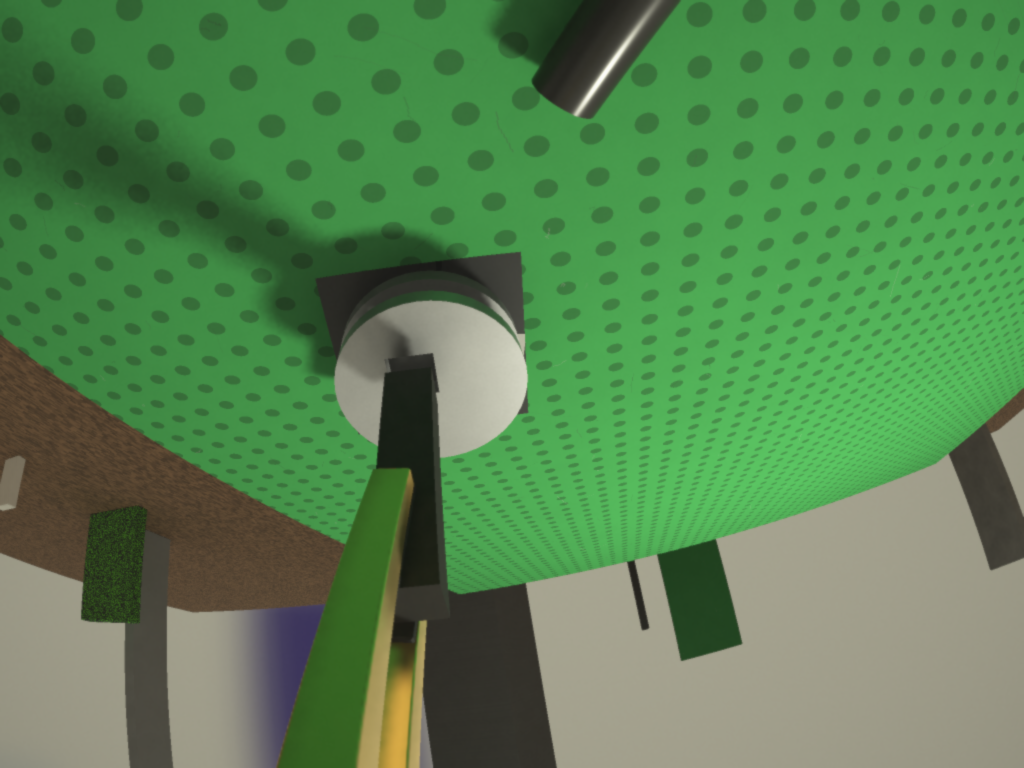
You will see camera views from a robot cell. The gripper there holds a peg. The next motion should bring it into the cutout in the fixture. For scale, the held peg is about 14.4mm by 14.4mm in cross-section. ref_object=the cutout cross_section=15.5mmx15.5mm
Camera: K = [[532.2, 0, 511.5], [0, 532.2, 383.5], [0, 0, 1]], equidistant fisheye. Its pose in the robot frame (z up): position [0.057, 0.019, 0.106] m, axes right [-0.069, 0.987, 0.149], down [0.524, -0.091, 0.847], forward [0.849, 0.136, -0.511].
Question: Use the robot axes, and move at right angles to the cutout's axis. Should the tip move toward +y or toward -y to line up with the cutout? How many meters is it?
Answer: 0.000 m
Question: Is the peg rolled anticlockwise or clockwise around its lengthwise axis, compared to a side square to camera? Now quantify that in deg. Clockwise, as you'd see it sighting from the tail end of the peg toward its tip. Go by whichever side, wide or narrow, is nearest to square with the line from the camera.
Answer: anticlockwise, 11°
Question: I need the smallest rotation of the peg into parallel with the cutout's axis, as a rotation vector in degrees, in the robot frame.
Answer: [0, 0, 0]
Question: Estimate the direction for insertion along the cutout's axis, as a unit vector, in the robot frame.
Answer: [0.38, 0.02, -0.93]
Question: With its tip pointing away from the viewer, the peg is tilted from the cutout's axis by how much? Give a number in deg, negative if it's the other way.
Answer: 0
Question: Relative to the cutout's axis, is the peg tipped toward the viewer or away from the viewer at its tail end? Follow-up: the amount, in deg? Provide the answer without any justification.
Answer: 0°
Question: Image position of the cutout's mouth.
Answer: x=412, y=376
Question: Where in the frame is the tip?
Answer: x=411, y=388
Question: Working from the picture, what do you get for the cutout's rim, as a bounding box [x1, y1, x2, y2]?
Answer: [384, 352, 439, 398]
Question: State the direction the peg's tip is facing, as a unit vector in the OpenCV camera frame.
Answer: [-0.13, -0.59, 0.80]
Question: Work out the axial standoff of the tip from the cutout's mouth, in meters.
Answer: 0.006 m
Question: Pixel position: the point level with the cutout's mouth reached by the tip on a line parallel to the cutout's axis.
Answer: x=412, y=376
